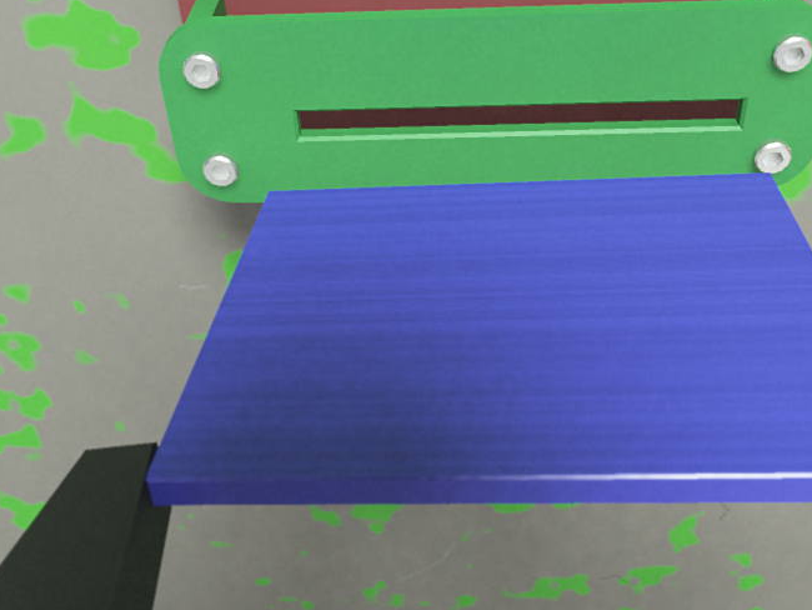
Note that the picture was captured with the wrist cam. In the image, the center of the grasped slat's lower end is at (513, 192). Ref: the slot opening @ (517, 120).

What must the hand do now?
Swing the grasped slat's tail end 8° away from the camera, pivoting on its leading end. Twist it 2° clockwise, as seen from its tail end. Move the grasped slat 1 mm right and 2 mm away from the camera. Then push it straight in.
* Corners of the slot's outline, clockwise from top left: (296, 113), (744, 101), (739, 127), (299, 138)
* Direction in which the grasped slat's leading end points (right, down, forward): [0.07, -0.49, 0.87]
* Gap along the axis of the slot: 18 mm
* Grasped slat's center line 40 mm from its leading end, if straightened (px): (542, 493)
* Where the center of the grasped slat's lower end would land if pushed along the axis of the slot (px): (505, 108)
